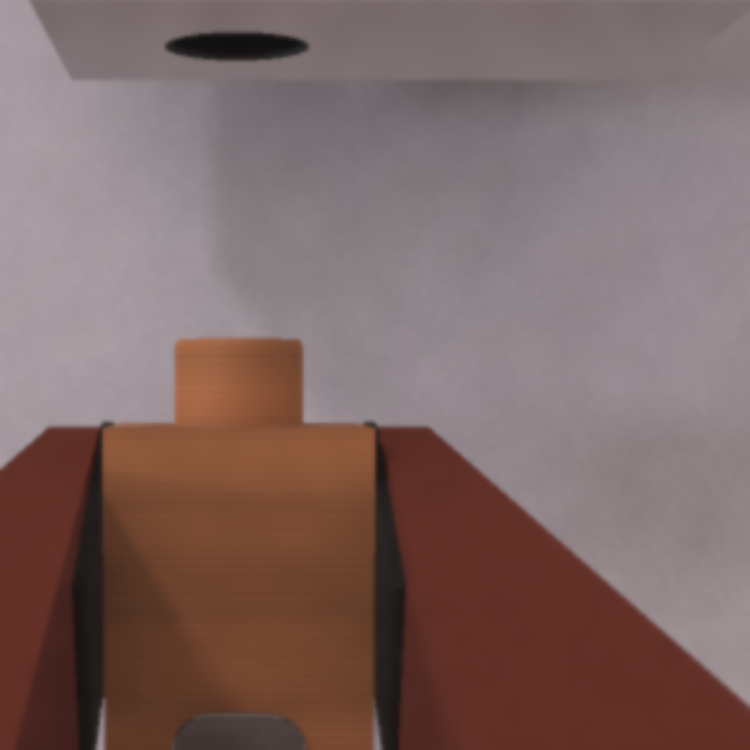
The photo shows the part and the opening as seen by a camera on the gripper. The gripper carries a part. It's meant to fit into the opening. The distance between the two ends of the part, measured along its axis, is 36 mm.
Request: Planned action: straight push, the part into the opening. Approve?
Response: Yes. It's lined up and straight, so push it straight in.
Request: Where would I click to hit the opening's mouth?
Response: (236, 47)
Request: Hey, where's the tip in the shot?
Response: (238, 340)
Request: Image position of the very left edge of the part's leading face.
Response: (174, 340)
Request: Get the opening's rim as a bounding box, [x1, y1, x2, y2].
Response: [170, 33, 303, 59]
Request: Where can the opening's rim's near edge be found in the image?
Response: (236, 33)
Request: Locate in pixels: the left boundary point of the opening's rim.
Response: (170, 47)
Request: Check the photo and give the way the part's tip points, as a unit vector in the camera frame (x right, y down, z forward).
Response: [0.00, -1.00, -0.06]
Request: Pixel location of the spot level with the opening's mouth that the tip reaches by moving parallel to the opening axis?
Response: (238, 47)
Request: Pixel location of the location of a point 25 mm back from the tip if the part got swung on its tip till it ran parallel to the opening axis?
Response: (238, 739)
